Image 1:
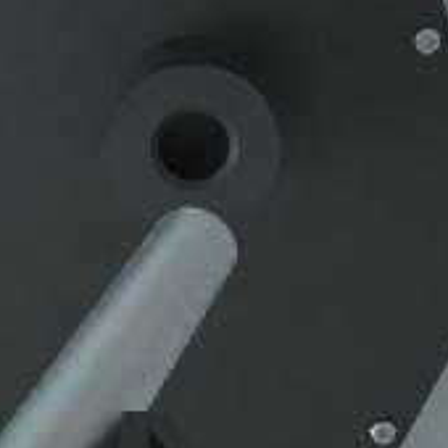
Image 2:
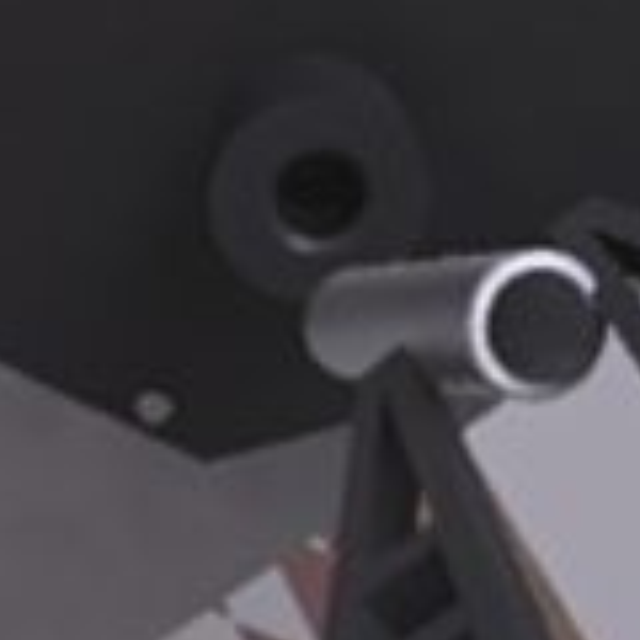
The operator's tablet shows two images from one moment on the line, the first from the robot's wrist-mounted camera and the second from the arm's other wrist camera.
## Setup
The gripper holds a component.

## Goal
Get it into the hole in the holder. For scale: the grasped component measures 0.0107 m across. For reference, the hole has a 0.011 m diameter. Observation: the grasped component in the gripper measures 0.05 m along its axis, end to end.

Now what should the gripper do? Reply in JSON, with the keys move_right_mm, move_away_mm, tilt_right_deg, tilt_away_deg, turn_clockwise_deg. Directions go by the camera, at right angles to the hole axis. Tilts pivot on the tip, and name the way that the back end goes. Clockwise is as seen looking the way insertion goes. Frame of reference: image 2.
{"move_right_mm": -0.9, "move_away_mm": 0.1, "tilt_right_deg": -14, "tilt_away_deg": 19, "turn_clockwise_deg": 0}
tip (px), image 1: [195, 246]
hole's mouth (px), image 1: [194, 149]
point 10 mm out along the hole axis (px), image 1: [195, 171]
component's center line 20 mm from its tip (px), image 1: [131, 341]
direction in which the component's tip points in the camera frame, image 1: [0.27, -0.33, 0.90]
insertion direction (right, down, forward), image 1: [-0.11, -0.19, 0.98]
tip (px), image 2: [358, 323]
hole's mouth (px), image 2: [320, 200]
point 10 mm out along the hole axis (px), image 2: [327, 228]
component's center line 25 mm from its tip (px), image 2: [434, 324]
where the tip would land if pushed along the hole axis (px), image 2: [327, 198]
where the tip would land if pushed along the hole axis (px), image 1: [189, 147]
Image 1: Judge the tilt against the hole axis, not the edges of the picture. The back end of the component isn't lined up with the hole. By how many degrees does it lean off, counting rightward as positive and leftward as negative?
-22.2°
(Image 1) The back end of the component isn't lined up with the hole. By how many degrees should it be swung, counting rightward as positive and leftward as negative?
+22.2°
